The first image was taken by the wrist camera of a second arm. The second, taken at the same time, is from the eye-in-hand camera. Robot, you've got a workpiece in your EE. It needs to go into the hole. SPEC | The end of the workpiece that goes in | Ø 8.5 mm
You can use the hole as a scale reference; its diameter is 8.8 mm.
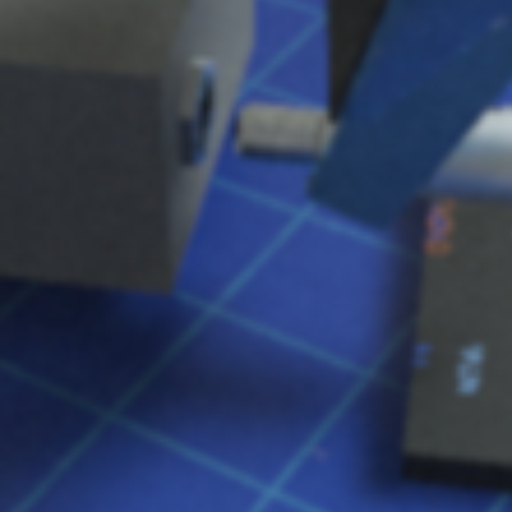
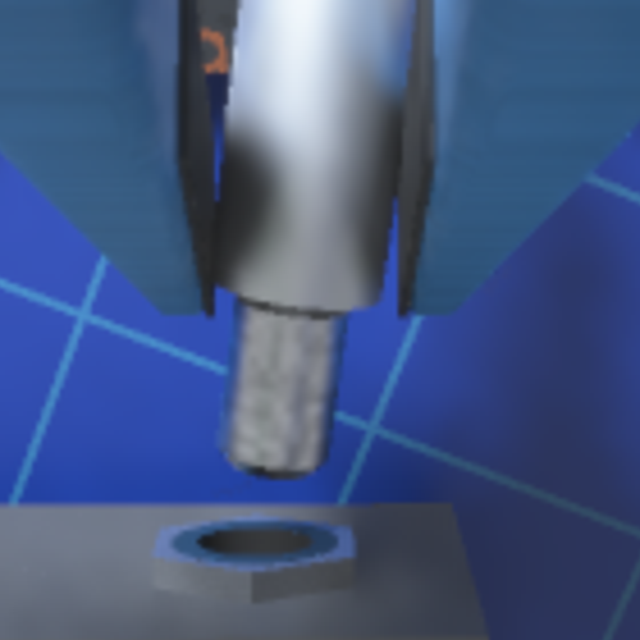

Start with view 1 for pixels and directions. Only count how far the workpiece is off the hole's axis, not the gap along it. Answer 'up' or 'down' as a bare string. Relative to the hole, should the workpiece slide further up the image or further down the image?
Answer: up
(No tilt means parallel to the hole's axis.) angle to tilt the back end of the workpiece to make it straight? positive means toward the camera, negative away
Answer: -9°
